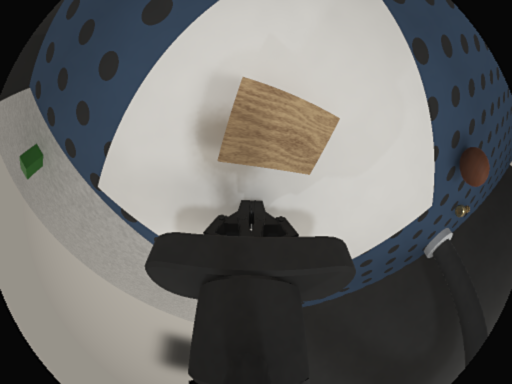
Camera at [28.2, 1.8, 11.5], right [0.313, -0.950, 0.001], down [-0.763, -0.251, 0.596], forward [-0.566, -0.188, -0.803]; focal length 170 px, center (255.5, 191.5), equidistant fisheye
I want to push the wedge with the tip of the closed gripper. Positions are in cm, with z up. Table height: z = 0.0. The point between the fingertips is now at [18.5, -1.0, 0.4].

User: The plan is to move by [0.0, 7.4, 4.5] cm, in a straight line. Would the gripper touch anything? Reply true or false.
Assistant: false
